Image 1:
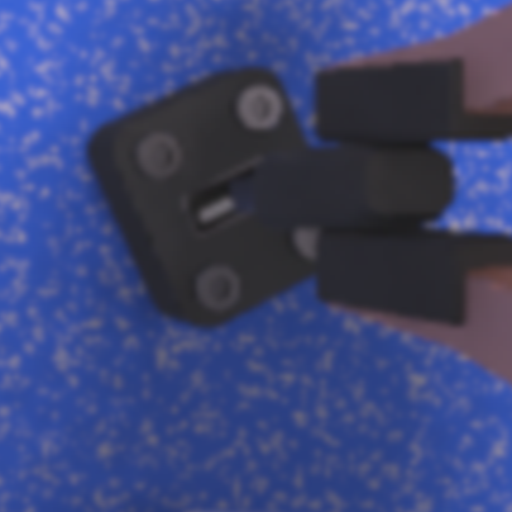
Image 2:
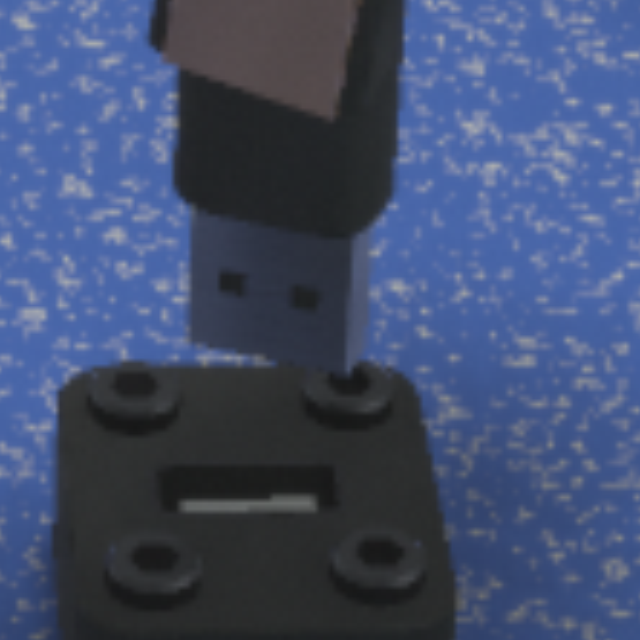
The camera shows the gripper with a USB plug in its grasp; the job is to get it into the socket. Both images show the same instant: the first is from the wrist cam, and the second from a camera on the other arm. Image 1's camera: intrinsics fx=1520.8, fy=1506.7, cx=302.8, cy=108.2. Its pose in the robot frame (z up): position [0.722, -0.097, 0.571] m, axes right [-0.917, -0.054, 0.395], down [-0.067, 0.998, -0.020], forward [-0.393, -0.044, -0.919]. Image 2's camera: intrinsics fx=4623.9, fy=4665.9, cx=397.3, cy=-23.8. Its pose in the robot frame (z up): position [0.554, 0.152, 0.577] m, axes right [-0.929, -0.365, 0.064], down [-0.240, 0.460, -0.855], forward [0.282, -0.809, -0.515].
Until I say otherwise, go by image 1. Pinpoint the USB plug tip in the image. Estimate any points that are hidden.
[273, 194]
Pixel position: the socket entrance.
[231, 196]
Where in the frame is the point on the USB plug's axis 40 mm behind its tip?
[405, 182]
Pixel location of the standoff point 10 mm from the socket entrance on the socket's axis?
[258, 199]
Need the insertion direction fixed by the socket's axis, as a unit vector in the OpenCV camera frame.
[-0.39, 0.02, 0.92]
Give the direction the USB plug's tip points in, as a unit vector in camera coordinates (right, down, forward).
[-0.36, 0.09, 0.93]
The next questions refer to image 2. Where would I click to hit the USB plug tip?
[275, 346]
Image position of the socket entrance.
[247, 488]
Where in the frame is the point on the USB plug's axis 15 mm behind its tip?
[285, 157]
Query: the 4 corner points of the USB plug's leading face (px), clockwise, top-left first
[205, 313], [367, 347], [347, 379], [184, 344]
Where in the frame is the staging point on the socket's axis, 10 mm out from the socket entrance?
[254, 373]
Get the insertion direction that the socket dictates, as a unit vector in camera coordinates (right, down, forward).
[-0.06, 0.85, 0.51]
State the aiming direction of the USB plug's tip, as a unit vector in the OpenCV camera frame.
[-0.05, 0.89, 0.45]
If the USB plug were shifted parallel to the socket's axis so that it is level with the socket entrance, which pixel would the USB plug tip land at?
[267, 487]
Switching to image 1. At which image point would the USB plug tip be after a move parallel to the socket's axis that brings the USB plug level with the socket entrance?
[240, 191]
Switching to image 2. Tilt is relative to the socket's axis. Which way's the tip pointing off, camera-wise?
Toward the camera.
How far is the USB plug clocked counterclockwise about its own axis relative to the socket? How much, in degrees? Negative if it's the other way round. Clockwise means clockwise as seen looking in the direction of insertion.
-24
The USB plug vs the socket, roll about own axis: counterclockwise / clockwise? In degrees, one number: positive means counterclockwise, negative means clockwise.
-24
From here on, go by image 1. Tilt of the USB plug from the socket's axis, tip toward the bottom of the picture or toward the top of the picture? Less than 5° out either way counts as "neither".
neither
